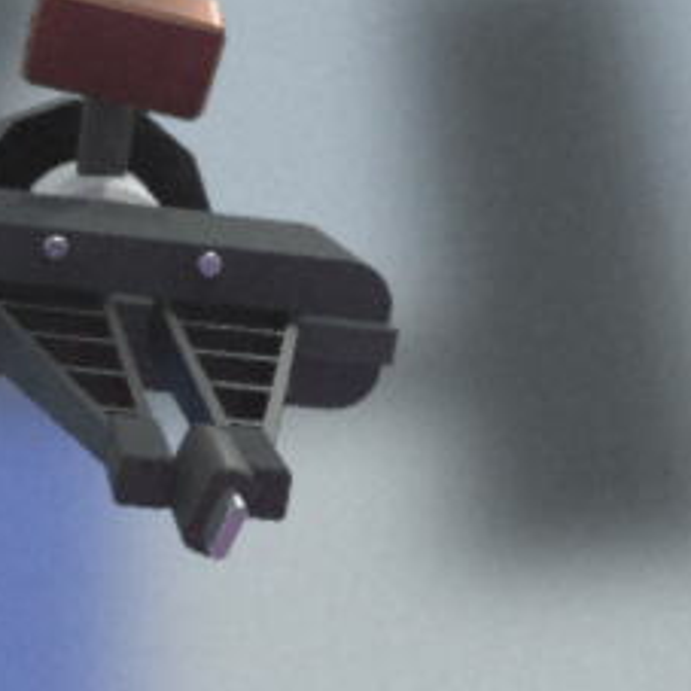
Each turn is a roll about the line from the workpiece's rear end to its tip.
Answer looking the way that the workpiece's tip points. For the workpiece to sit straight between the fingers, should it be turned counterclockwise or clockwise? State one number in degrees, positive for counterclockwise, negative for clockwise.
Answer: -17

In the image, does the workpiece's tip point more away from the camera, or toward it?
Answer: toward
